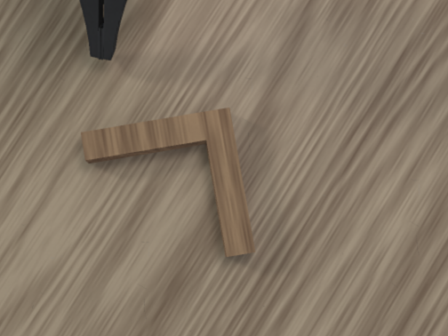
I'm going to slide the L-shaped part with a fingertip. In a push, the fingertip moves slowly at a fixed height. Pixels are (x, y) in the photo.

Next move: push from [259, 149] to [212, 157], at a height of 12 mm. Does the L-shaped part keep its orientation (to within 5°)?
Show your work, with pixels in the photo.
In the photo, it goes mostly left.
The center of mass is at [189, 162].
The push's line passes through the center of mass.
Pushing left, through the center of mass, slides it with almost no turn.
Answer: Yes
